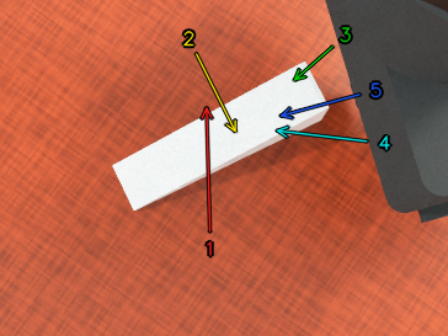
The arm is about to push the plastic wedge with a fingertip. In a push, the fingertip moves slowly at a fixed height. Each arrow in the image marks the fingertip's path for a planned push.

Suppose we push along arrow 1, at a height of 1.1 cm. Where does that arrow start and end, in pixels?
From (209, 231) to (206, 108)

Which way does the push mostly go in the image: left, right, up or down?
up

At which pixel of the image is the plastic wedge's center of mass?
(243, 127)

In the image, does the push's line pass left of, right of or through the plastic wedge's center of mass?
Left of it

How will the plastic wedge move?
It slides, and turns clockwise by about 40° (seen from above).
